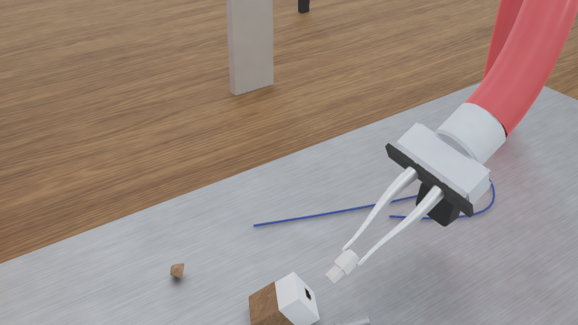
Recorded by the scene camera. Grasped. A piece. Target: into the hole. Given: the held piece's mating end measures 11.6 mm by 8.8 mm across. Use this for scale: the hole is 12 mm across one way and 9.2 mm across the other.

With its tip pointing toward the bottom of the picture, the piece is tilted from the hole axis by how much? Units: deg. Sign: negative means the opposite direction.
15
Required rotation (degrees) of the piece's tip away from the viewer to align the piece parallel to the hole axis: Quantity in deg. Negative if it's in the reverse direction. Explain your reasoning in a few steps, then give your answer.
If it were straight, the piece would be seen about 75° from end-on
It's seen about 93° from end-on
Its rear end leans 93 - 75 = 18° away from the viewer, so its tip points toward the viewer
Answer: 18
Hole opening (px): (307, 294)
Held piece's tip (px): (329, 279)
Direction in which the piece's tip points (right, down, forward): [-0.71, 0.69, -0.14]
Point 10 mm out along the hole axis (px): (315, 289)
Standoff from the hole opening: 27.2 mm
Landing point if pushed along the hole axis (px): (307, 292)
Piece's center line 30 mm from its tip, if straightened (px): (355, 264)
